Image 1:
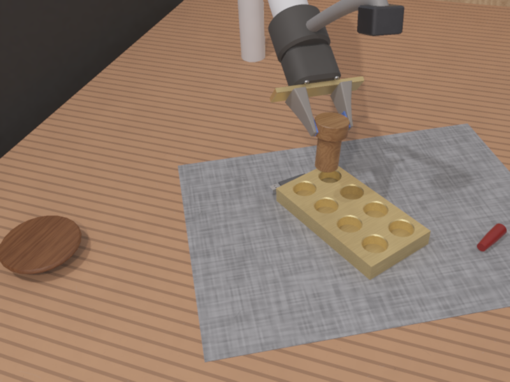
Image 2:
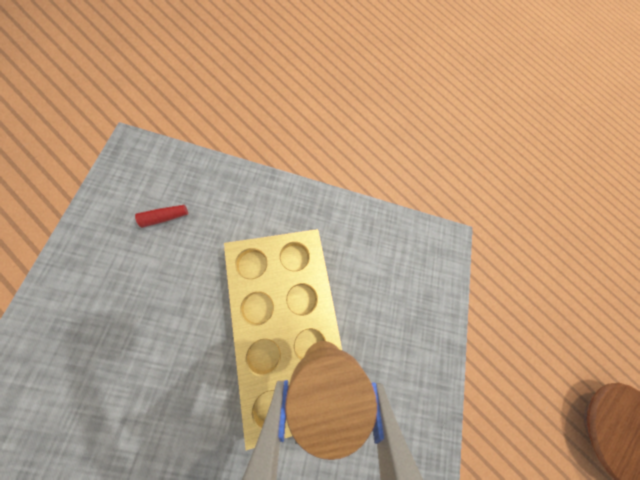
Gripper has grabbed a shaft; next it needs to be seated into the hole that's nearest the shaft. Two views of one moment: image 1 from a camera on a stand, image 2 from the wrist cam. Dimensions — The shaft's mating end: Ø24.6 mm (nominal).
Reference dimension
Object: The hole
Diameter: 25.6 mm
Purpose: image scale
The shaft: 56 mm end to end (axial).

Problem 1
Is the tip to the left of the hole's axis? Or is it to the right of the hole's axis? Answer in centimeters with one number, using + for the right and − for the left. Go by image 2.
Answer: 0.18
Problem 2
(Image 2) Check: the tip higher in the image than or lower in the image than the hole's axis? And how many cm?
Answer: 0.00 cm
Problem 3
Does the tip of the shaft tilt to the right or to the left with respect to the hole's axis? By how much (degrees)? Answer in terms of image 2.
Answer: right, 6°
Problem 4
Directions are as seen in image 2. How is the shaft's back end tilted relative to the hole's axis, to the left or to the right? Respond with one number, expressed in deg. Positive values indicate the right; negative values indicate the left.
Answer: -6
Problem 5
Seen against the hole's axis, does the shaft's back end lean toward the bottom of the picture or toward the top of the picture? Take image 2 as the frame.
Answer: down
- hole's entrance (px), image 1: [326, 205]
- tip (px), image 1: [326, 167]
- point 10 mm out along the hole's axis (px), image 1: [326, 198]
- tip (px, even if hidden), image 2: [323, 361]
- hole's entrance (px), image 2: [310, 345]
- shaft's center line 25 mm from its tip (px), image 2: [326, 376]
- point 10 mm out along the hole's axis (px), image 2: [311, 348]
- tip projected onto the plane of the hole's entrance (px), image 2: [312, 345]
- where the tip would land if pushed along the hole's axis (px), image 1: [324, 205]
